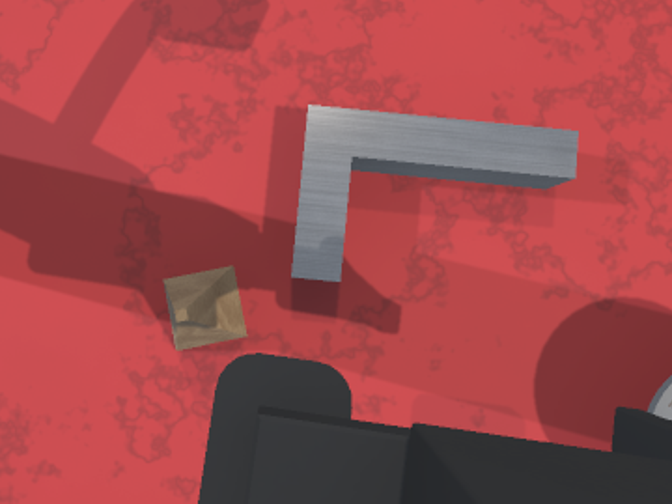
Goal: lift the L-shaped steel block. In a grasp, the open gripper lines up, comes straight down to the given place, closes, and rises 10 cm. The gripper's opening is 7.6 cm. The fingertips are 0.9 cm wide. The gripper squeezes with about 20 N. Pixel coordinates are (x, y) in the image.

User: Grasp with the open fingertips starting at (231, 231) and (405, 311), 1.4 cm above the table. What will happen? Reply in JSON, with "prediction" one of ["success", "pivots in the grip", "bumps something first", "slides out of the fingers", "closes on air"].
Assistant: {"prediction": "pivots in the grip"}
